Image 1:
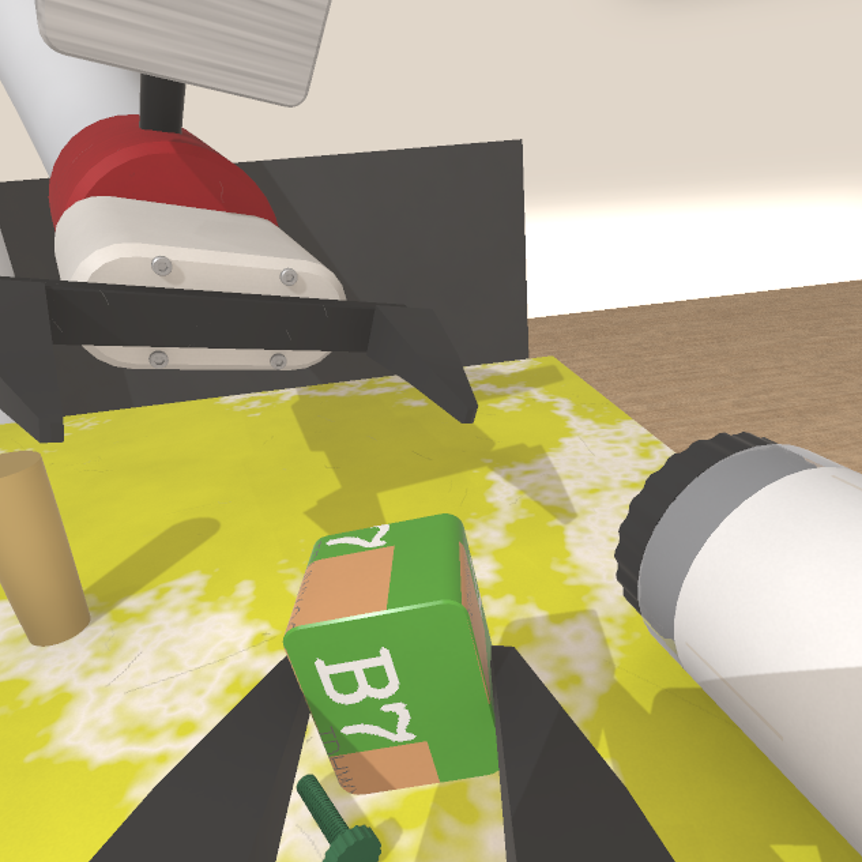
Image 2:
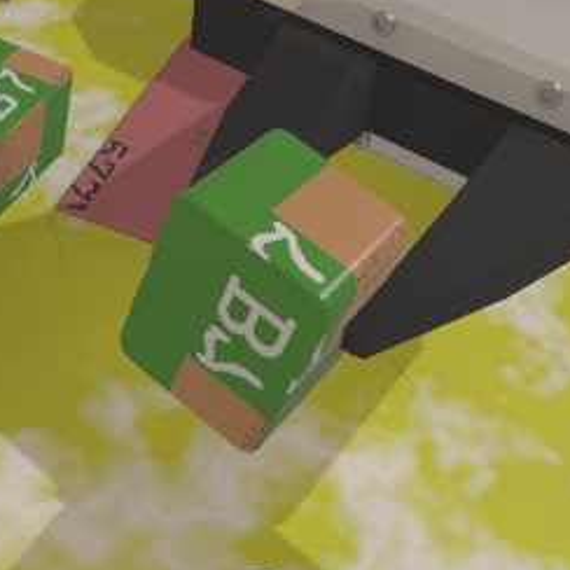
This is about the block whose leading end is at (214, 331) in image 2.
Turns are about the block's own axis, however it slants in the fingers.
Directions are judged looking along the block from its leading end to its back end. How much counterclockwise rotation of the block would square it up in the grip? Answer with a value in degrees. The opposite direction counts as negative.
12
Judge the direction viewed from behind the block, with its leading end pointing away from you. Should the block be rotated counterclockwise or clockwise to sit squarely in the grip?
Clockwise
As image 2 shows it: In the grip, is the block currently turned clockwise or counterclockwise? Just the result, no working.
Clockwise
